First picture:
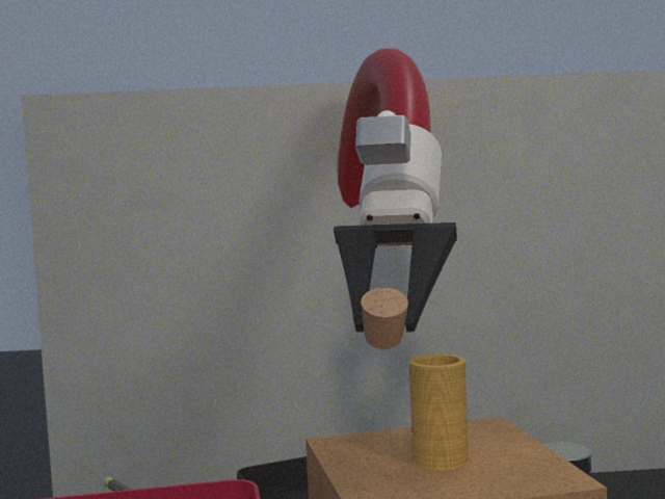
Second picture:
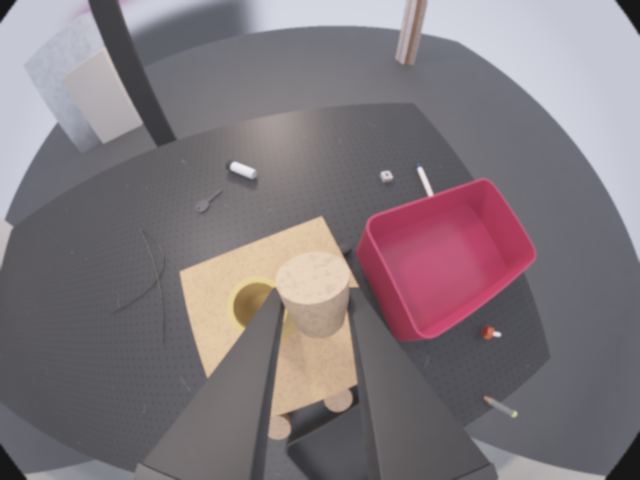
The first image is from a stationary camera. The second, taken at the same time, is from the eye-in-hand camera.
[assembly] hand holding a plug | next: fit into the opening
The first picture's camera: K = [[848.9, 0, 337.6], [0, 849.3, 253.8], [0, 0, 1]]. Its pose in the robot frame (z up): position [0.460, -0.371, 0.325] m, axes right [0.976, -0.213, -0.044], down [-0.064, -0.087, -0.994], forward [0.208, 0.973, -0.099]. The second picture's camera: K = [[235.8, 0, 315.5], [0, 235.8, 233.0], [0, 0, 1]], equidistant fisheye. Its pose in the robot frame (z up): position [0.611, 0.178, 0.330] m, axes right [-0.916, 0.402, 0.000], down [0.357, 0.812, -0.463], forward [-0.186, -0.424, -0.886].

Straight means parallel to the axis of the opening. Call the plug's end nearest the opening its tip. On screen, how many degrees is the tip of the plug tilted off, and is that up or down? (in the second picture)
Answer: 29°, down
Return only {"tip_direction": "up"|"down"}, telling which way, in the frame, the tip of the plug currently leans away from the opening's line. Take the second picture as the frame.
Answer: {"tip_direction": "down"}
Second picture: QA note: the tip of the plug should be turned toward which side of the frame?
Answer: Left
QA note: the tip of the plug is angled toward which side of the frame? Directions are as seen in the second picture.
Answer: Right
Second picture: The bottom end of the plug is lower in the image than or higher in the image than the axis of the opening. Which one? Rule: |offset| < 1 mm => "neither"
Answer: lower
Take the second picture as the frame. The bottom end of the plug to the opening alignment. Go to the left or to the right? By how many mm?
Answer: left, 35.5 mm
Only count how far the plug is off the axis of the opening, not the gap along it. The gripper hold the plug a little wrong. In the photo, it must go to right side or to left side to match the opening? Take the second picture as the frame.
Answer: Left side
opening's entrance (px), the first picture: [437, 360]
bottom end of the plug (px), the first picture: [383, 337]
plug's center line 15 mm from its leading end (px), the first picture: [384, 319]
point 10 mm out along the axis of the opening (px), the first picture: [436, 344]
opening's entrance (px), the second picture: [256, 306]
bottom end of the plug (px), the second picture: [320, 317]
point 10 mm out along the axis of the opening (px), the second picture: [252, 303]
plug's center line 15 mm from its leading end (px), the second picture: [316, 298]
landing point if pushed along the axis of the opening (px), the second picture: [319, 320]
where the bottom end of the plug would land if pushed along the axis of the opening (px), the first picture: [384, 357]
